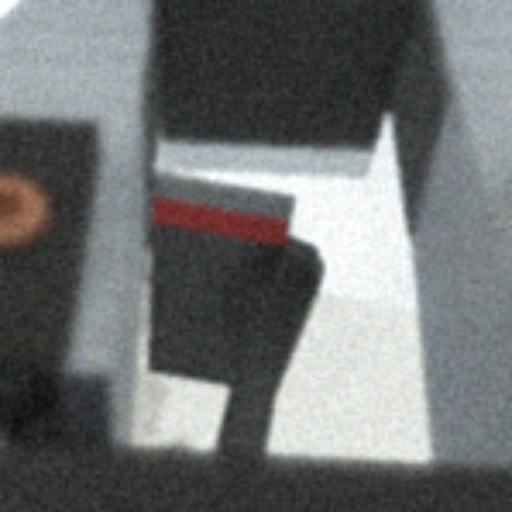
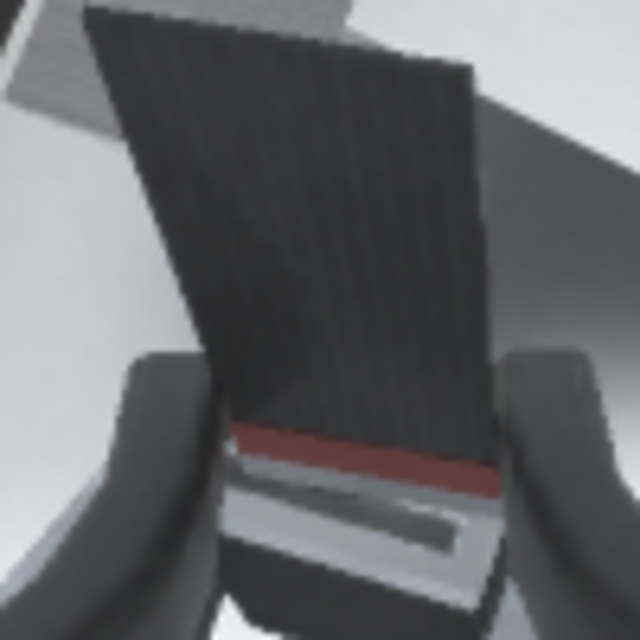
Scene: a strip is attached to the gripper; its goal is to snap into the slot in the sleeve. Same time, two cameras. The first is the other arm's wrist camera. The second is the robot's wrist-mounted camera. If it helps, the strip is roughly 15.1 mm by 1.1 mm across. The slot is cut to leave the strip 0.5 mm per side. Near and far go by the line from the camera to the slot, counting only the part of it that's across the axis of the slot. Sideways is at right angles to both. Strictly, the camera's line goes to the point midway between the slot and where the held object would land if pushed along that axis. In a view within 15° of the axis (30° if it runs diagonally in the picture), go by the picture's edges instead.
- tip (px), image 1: (224, 186)
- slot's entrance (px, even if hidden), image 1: (264, 148)
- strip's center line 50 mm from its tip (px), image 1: (201, 356)
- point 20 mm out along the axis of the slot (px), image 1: (252, 243)
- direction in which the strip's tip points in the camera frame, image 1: [0.00, -0.57, -0.82]
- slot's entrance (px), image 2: (330, 498)
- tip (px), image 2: (374, 487)
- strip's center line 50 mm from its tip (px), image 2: (297, 141)
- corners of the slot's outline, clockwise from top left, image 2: (212, 445), (461, 521), (450, 553), (201, 476)
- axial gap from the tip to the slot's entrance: 7.2 mm
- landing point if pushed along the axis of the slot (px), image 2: (385, 519)
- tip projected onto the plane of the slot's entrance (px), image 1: (228, 149)

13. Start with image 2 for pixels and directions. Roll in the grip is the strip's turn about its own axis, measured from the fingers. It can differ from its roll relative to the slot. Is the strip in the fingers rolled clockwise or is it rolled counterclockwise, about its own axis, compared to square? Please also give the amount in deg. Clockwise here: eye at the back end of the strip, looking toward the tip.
clockwise, 12 degrees

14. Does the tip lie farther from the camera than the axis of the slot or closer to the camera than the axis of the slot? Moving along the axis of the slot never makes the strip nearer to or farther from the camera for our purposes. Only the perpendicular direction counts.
closer

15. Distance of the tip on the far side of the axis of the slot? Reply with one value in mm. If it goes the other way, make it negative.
-2.5

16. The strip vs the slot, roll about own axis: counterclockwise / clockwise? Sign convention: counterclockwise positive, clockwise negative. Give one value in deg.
7

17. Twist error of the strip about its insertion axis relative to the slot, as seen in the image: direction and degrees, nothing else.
counterclockwise 7°

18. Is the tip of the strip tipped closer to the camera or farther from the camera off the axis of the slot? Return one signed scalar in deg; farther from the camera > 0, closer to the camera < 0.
0

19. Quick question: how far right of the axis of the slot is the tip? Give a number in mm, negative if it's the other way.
2.7

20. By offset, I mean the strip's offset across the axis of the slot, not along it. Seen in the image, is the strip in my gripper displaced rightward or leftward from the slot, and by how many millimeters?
Rightward, 2.7 mm
